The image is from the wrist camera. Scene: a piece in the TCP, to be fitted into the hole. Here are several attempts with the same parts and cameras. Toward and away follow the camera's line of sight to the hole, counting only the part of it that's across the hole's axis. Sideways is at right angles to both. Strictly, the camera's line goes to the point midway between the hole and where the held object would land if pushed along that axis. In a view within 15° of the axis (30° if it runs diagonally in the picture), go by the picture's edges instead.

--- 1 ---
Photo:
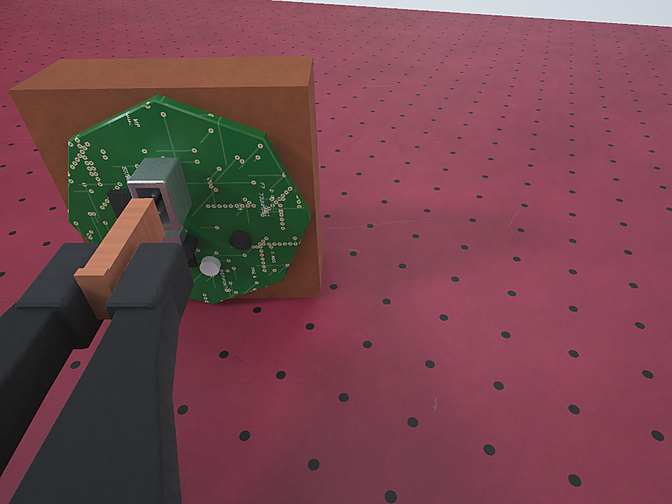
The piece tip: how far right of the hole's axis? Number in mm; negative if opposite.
+0.1
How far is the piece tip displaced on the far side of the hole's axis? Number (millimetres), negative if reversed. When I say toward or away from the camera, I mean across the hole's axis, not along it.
+0.1
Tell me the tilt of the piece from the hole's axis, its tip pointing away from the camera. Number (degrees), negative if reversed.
0
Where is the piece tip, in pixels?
(149, 216)
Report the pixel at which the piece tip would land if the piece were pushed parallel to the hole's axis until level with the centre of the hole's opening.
(154, 208)
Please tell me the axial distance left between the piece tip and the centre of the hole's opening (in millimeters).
3.3 mm

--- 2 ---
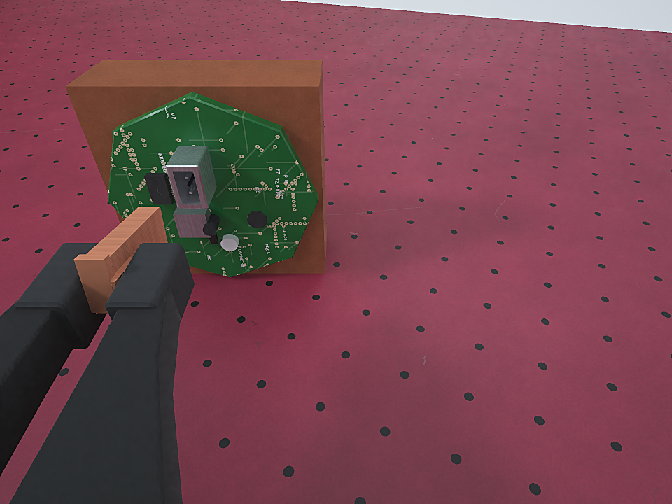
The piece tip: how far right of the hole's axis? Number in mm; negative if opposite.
-2.7
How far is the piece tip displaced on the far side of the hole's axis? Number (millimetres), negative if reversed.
-2.0
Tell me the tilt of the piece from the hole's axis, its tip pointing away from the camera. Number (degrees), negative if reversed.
+9
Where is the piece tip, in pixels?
(154, 225)
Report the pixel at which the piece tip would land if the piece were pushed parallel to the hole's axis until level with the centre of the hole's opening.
(181, 178)
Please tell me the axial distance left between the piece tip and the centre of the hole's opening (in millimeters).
22.5 mm

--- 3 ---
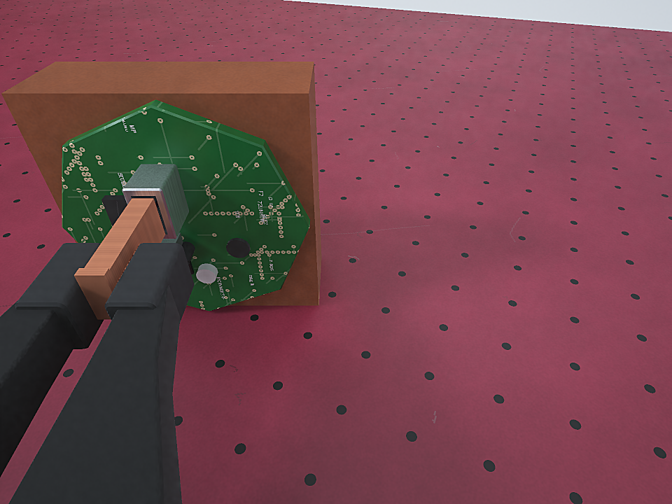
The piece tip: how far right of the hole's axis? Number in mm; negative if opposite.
0.0
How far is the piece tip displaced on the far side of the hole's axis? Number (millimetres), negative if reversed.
0.0
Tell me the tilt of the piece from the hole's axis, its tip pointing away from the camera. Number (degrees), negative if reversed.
0
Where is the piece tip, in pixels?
(149, 216)
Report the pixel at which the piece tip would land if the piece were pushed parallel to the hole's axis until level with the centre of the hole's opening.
(149, 215)
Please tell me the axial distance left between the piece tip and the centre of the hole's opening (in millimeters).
0.1 mm

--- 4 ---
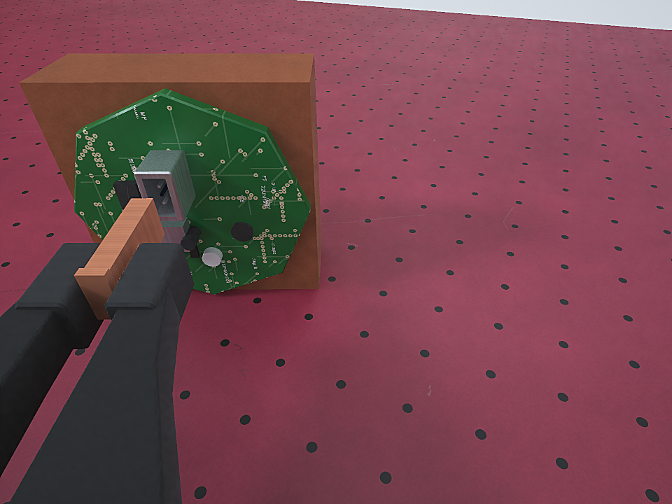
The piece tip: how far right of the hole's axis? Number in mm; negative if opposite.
0.0
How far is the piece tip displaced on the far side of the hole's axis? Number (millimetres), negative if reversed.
0.0
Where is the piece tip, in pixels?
(149, 216)
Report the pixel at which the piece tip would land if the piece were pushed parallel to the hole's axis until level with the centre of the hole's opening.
(159, 198)
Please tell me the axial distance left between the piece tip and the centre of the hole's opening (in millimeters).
7.9 mm

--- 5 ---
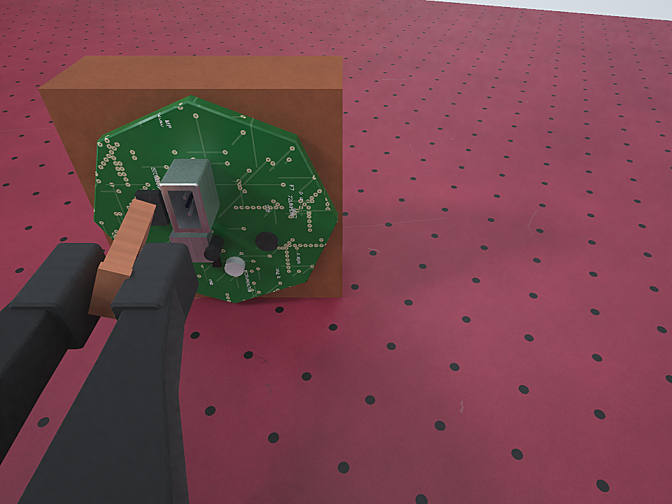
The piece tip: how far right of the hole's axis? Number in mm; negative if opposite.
-7.9
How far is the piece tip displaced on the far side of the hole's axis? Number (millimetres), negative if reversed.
+6.7
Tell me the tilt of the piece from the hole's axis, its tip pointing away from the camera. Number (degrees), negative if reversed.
+8
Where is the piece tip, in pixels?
(140, 218)
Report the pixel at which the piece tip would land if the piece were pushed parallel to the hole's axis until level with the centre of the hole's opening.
(143, 213)
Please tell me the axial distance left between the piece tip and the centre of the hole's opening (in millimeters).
2.3 mm

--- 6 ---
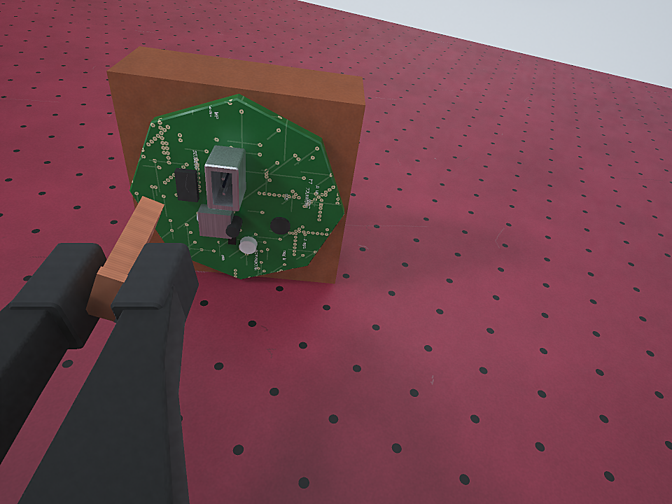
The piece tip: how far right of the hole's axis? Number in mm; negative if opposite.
-13.4
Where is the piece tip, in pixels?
(147, 215)
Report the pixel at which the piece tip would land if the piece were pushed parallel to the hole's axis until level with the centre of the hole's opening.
(174, 171)
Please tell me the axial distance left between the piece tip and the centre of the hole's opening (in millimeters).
21.3 mm

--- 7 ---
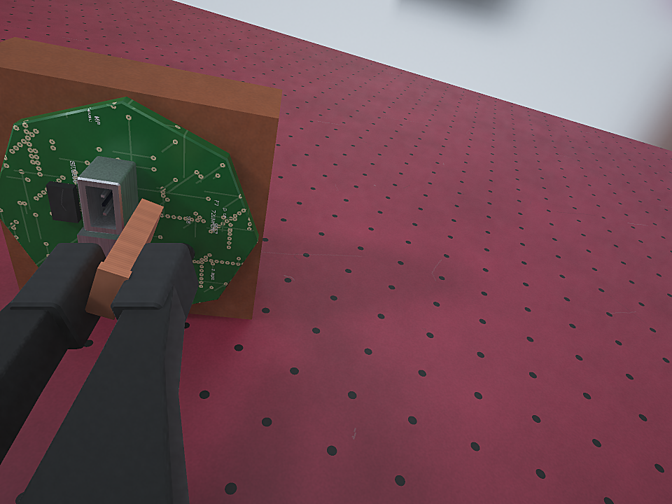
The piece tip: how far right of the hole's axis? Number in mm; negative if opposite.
+9.7
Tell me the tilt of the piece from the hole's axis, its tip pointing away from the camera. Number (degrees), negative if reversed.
0
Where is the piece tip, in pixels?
(147, 218)
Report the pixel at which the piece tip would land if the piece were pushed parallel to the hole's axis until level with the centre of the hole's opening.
(148, 217)
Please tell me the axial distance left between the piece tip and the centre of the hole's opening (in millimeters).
0.7 mm

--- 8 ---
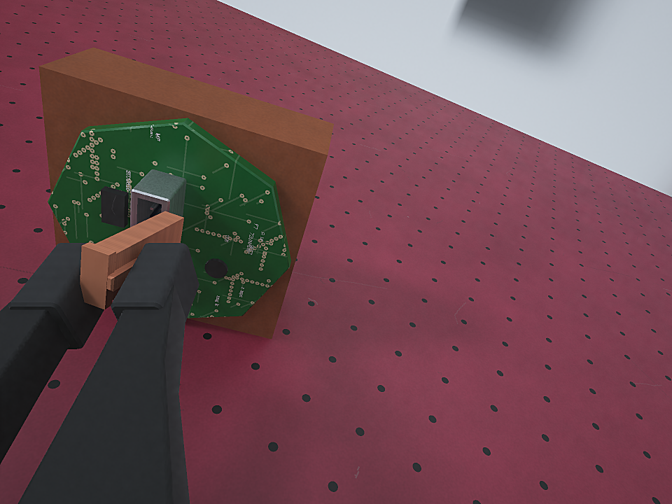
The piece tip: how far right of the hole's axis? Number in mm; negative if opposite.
+6.3
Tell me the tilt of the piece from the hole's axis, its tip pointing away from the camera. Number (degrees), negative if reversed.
+5
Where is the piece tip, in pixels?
(172, 233)
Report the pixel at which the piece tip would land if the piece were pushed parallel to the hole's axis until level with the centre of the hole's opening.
(175, 228)
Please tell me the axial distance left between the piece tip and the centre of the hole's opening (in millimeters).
2.2 mm
